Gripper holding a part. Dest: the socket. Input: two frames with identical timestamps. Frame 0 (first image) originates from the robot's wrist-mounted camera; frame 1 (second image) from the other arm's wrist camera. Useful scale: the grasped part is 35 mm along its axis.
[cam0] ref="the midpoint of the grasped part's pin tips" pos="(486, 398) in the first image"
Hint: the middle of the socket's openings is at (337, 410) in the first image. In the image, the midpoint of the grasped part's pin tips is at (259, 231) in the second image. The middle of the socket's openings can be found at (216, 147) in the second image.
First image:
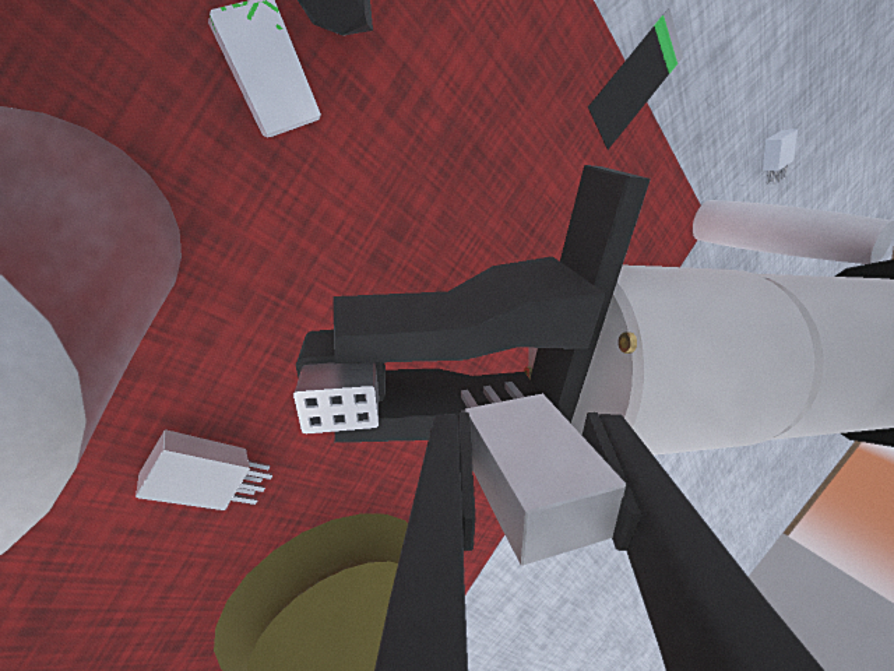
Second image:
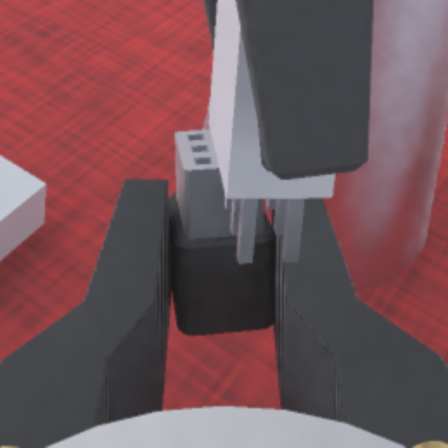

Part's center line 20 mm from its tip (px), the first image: (528, 459)
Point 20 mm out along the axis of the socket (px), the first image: (326, 484)
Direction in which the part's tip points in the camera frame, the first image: [-0.29, -0.41, 0.87]
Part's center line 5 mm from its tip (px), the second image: (263, 192)
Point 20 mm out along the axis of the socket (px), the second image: (214, 15)
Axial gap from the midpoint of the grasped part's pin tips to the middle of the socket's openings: 1 mm
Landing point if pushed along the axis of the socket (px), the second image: (259, 242)
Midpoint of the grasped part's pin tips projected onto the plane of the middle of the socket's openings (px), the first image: (485, 395)
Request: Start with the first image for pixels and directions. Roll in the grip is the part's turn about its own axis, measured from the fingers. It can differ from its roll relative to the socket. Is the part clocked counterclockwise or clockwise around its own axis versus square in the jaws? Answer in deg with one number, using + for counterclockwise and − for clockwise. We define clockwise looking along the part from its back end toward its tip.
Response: +1
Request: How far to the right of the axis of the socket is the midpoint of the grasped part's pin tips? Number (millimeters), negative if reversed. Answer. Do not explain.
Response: +32
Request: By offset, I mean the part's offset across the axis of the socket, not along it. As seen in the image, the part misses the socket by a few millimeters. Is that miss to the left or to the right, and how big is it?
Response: To the right, 32 mm
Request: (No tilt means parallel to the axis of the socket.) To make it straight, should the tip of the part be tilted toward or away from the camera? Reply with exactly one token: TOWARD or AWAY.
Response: TOWARD
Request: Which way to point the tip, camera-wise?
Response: Toward the camera.
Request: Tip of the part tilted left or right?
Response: Left
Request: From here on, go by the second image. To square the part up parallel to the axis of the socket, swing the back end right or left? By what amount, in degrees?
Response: 5° left
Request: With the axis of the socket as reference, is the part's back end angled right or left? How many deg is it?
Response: 5° right
